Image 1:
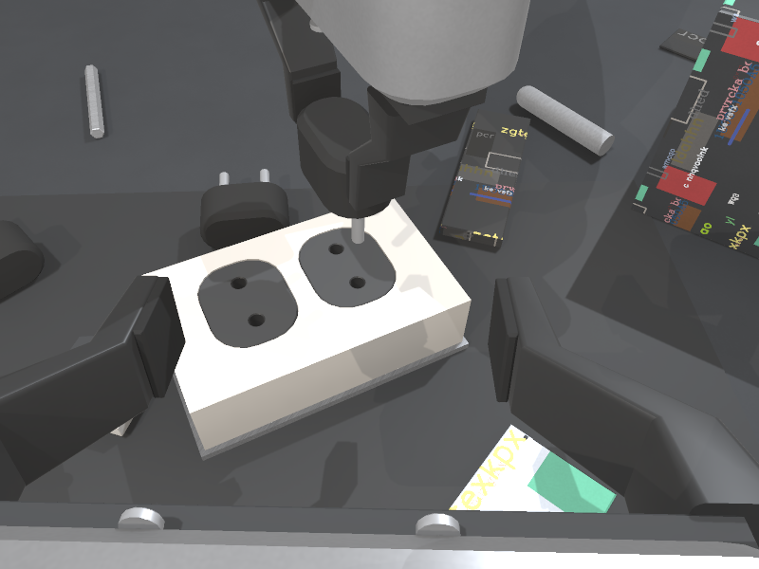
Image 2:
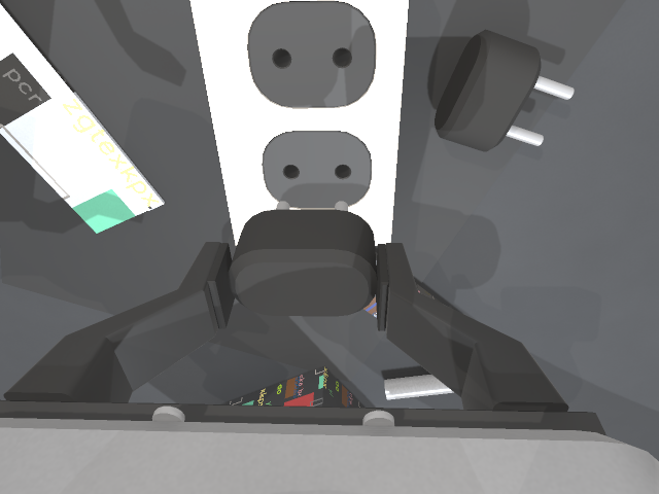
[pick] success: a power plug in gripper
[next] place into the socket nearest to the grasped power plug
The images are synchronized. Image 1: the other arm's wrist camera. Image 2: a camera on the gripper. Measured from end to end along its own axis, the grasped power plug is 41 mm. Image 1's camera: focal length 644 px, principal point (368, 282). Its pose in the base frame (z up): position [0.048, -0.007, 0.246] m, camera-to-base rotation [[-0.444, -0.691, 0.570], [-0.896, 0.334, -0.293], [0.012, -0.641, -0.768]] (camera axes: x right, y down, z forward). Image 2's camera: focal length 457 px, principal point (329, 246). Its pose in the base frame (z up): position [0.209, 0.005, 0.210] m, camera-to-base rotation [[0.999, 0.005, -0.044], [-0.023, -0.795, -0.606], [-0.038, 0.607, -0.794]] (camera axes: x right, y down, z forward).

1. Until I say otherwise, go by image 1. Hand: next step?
It's lined up and straight, so guide it straight in.
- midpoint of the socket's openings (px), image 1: (346, 265)
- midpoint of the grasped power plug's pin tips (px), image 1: (346, 222)
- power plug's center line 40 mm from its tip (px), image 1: (344, 130)
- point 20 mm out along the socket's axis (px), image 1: (345, 228)
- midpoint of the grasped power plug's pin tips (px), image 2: (312, 205)
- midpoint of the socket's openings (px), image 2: (316, 172)
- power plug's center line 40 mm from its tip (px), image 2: (301, 288)
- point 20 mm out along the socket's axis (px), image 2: (313, 200)
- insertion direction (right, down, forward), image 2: [0.04, -0.61, 0.79]
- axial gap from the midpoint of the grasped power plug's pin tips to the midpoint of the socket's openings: 23 mm
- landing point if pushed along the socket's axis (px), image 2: (316, 172)
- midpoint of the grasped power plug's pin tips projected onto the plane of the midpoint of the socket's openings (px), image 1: (347, 265)
